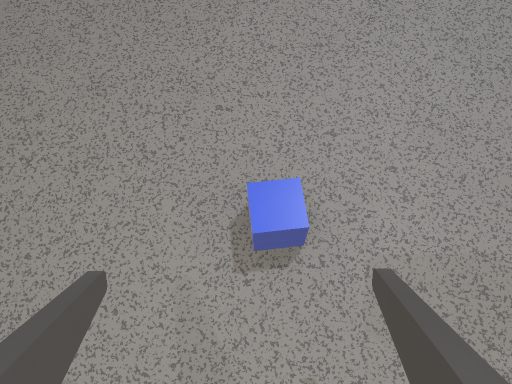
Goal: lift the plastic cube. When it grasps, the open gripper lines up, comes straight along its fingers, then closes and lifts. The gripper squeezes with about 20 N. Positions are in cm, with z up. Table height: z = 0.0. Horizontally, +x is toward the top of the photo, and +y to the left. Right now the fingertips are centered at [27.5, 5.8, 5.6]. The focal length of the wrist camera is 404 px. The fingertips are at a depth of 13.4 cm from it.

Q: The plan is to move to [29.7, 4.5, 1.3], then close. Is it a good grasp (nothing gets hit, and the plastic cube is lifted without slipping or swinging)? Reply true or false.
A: false

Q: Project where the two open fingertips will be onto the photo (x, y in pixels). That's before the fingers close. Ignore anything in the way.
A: [176, 253] and [371, 251]

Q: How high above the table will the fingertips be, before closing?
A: 1.3 cm
